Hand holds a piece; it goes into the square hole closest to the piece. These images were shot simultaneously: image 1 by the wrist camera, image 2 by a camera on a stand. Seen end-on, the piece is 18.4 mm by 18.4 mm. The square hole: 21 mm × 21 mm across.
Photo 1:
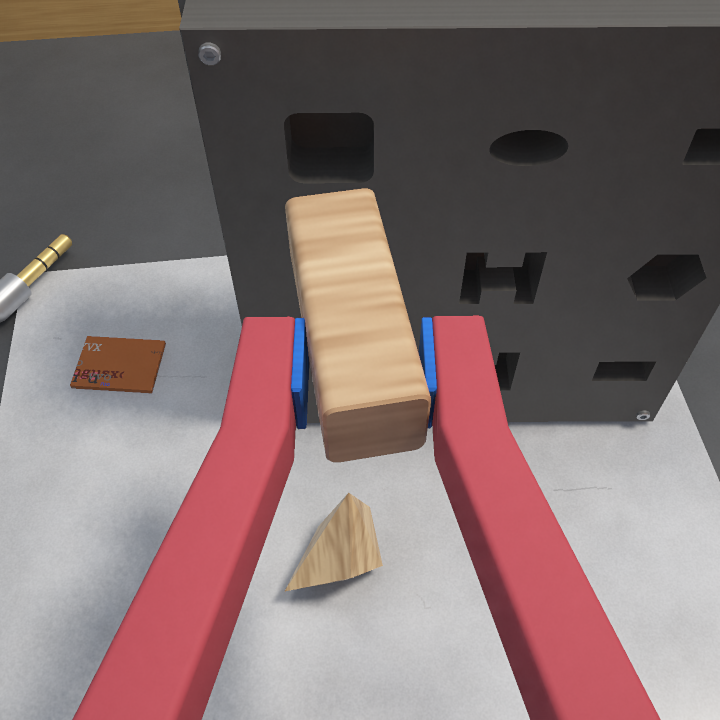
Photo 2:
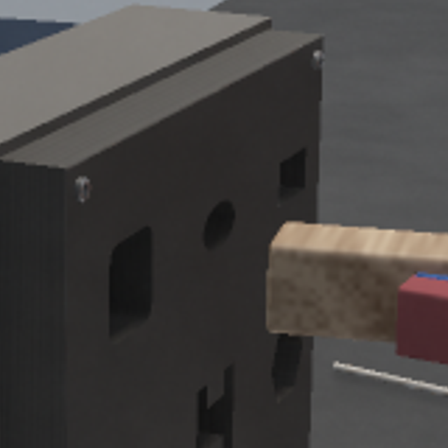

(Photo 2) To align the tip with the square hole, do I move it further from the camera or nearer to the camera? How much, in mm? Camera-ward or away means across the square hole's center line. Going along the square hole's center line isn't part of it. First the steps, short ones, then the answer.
Photo 2: tip at (275, 276), square hole at (131, 284)
Photo 1: tip at (330, 224), square hole at (330, 149)
Let g be the gap along the axis, d the offset away from photo 2's camera, and s the offset downward in photo 2
s ≈ -5.7 mm
In photo 2 it looks 28.0 mm out along the axis: 0.92 g + 0.39 d = 28.0
In photo 1 it looks 0.7 mm across the axis (right is positive): 0.96 d - 0.27 s = 0.7
Solving: g = 30.8 mm, d = -0.9 mm
Answer: 0.9 mm further
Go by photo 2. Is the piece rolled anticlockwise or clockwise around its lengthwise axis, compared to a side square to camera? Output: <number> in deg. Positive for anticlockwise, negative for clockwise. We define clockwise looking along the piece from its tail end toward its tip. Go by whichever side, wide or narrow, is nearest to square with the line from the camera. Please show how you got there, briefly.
Across its tip, its midline runs from (274, 317) to (276, 234)
Square to the camera, that would run from (272, 320) to (279, 232)
So it's rolled about 18° anticlockwise
Answer: +18
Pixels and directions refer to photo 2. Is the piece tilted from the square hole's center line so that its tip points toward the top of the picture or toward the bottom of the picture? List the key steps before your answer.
Tip at (275, 276)
20 mm back along its center line: (376, 284)
If it were straight, that would be at (372, 289)
The difference has a component of 5.9 px toward the top of the picture
At about 5.13 px/mm, that's 5.9 / 5.13 = 1.2 mm
Its tail end leans asin(1.2 / 20) = 3° that way, so its tip points toward the bottom of the picture
Answer: Down
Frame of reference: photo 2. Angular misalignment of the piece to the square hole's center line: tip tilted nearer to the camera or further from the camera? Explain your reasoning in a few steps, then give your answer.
If it were straight, the piece would be seen about 71° from end-on
It's seen about 80° from end-on
Its tail end leans 80 - 71 = 9° further from the camera, so its tip points nearer to the camera
Answer: Nearer
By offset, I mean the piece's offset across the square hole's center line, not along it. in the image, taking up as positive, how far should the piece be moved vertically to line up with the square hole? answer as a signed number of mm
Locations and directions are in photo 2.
-5.7 mm
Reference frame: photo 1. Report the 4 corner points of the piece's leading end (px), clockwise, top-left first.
(286, 198), (371, 187), (371, 247), (293, 257)
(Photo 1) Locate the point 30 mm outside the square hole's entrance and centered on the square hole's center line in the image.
(327, 240)
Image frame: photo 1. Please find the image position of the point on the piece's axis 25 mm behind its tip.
(351, 315)
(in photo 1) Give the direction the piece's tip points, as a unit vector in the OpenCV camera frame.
[-0.18, -0.80, 0.57]
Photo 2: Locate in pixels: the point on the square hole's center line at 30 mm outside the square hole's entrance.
(269, 304)
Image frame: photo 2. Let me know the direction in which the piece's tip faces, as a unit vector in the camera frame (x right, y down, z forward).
[-0.98, -0.08, 0.20]
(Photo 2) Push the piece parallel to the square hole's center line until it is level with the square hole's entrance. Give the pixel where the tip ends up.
(133, 256)
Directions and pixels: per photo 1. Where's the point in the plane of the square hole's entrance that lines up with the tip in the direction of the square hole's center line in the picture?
(333, 130)
